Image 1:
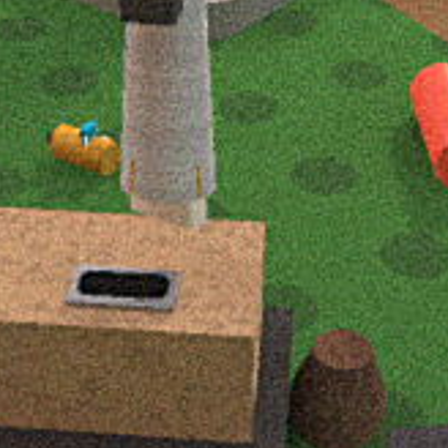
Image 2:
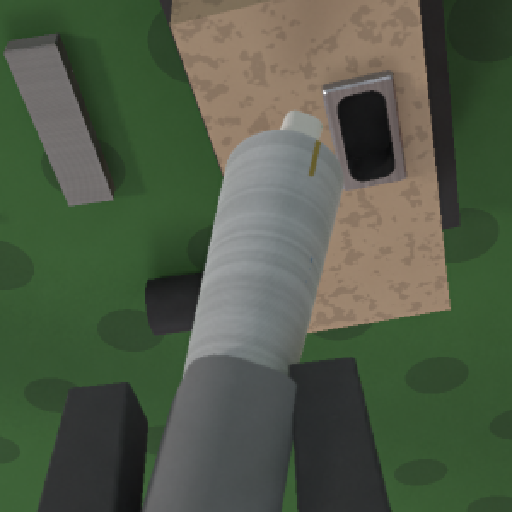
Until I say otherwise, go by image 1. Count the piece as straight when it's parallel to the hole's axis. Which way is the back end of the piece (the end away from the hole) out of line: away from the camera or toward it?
Away from the camera
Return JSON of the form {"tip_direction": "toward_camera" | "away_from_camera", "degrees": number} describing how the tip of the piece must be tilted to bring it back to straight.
{"tip_direction": "away_from_camera", "degrees": 11.4}
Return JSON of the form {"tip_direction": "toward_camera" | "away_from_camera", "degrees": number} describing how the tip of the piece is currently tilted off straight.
{"tip_direction": "toward_camera", "degrees": 11.4}
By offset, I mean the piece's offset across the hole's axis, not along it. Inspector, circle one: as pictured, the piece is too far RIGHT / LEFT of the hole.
Right
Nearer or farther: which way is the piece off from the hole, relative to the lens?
Farther
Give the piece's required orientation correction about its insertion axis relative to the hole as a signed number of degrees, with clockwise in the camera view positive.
-30.8°
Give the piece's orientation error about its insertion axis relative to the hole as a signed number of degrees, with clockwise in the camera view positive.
30.8°
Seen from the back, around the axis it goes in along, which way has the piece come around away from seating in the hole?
Clockwise
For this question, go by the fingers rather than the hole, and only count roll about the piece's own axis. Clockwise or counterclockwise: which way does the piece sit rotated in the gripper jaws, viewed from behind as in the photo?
Clockwise
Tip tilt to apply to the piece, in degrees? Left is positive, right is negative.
-1.9°
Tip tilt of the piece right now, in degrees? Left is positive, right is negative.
+1.9°
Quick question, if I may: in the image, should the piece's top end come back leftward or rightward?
It should come back 1.9° leftward.
